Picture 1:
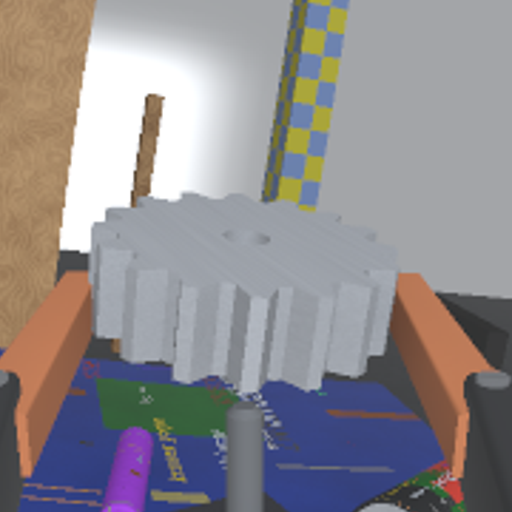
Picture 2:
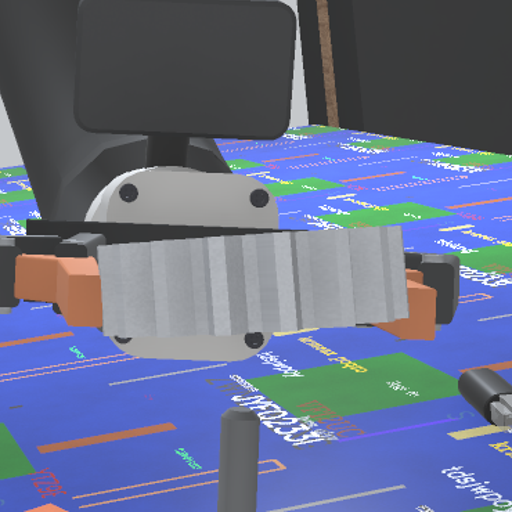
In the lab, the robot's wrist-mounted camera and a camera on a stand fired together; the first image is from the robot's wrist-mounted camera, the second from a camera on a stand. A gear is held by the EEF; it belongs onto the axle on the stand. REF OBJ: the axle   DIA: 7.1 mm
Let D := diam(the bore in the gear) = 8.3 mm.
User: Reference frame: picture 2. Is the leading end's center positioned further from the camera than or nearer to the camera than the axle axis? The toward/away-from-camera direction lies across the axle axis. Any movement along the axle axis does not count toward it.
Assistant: nearer

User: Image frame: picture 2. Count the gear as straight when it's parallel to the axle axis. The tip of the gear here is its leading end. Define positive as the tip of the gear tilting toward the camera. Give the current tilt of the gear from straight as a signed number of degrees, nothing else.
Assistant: 5

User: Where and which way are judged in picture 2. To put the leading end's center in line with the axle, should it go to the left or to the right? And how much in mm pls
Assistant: 2 mm left

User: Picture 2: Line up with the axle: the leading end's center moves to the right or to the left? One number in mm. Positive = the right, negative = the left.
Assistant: -2

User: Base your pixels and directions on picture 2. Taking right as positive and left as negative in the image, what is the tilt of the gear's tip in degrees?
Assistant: 7°

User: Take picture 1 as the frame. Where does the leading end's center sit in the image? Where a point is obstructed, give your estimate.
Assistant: (237, 319)

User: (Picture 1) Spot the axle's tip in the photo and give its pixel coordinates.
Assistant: (244, 405)

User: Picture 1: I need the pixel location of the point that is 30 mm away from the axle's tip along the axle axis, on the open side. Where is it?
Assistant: (245, 248)

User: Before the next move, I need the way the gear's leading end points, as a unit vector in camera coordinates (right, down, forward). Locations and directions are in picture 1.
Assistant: [-0.11, 0.96, 0.25]

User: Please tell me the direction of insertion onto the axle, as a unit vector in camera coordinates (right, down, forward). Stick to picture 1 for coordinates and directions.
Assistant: [0.00, 0.99, 0.15]

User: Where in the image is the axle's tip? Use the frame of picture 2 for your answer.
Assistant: (240, 409)

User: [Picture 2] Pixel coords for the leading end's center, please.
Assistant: (254, 325)

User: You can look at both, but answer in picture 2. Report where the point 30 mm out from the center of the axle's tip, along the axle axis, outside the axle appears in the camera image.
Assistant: (247, 245)

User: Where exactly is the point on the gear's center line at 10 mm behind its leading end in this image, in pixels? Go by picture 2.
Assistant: (250, 269)

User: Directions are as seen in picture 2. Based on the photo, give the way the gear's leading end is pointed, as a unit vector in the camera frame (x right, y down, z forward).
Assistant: [0.07, 0.99, -0.09]

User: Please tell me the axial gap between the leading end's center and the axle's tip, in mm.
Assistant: 16

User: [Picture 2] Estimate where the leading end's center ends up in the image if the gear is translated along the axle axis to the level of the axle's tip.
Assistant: (250, 412)

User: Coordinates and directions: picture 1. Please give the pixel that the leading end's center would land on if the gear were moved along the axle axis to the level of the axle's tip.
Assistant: (237, 399)
